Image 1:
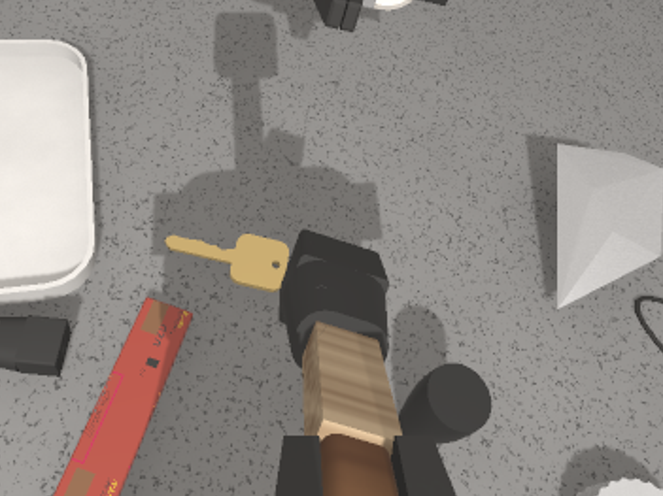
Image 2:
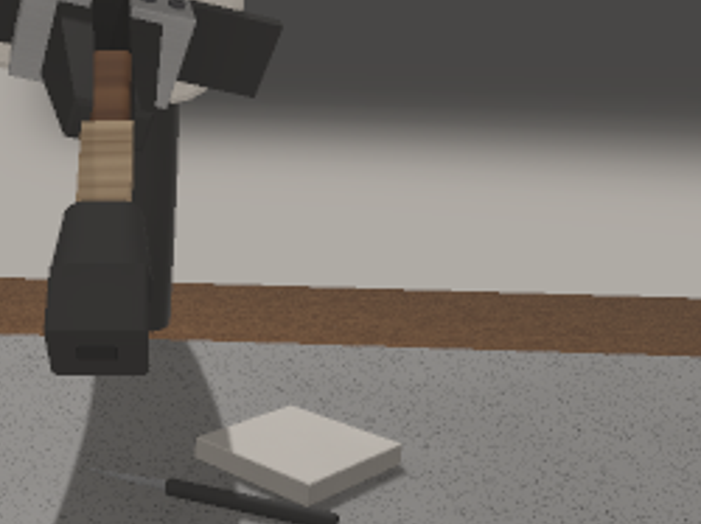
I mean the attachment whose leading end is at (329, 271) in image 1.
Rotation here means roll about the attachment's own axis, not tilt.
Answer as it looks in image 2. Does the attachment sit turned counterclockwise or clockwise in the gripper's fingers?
Counterclockwise
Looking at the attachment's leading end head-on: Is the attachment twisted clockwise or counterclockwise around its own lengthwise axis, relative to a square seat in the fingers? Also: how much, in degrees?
Counterclockwise, 19°
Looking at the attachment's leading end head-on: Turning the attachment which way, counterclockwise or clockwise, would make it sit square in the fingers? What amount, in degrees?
Clockwise, 19°
